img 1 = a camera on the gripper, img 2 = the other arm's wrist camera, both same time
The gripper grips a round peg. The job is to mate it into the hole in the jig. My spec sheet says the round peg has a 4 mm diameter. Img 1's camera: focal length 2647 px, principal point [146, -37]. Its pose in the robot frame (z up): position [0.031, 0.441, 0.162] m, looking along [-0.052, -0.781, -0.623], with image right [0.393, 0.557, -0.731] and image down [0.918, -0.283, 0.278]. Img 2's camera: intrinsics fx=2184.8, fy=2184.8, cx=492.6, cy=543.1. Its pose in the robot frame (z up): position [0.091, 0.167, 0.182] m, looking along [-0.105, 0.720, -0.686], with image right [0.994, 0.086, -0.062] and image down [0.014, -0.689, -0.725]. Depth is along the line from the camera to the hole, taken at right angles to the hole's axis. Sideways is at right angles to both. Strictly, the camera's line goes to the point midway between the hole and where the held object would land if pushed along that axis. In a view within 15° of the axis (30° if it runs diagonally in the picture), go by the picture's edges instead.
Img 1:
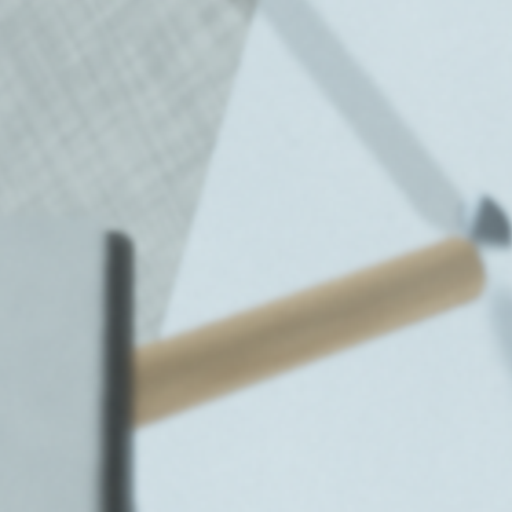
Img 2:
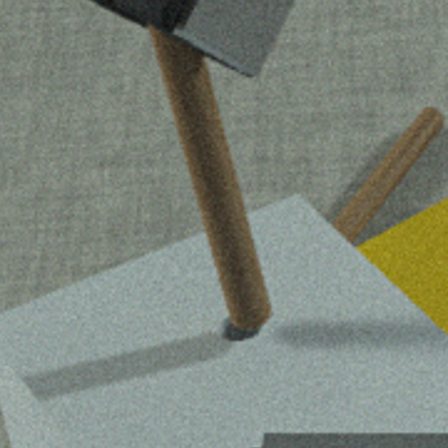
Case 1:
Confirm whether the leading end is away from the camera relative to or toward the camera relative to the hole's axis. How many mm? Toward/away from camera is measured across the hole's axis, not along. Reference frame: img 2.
toward, 1.5 mm
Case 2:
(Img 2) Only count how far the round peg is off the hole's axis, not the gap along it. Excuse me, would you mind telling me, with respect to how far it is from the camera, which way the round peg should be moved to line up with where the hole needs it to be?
Farther from the camera
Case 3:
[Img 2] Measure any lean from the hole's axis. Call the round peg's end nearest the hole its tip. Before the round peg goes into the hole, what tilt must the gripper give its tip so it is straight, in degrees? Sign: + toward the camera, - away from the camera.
-5°
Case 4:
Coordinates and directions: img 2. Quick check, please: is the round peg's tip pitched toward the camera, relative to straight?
Yes
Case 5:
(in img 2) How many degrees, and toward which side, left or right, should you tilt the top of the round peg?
5 degrees, right
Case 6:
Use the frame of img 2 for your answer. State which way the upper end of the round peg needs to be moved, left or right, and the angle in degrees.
Right, 5 degrees
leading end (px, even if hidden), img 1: [465, 267]
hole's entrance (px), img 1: [486, 227]
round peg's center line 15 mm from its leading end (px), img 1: [284, 334]
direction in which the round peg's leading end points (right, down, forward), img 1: [0.73, -0.16, 0.67]
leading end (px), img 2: [252, 320]
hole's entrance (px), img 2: [239, 327]
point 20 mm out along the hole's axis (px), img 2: [207, 148]
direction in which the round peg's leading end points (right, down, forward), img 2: [0.16, 0.77, 0.62]
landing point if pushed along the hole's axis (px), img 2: [255, 334]
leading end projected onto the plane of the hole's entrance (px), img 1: [484, 257]
